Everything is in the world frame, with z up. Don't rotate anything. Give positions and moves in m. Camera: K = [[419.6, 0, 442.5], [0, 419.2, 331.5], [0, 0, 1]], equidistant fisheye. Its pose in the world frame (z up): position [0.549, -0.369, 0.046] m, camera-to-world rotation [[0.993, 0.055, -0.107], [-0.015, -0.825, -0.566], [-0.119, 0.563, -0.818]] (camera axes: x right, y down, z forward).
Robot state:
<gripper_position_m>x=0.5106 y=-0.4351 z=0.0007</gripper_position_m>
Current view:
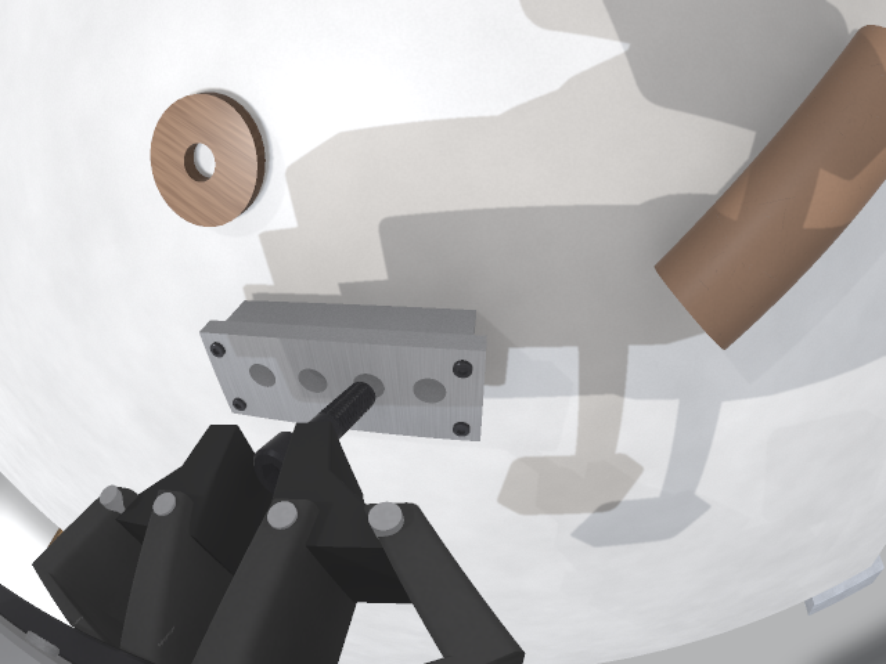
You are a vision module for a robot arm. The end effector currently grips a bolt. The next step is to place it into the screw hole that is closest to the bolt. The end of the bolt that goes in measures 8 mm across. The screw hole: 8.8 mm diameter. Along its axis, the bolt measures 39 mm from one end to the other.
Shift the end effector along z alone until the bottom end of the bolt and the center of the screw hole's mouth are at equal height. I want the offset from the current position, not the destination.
x=0.0000 y=0.0000 z=-0.0026
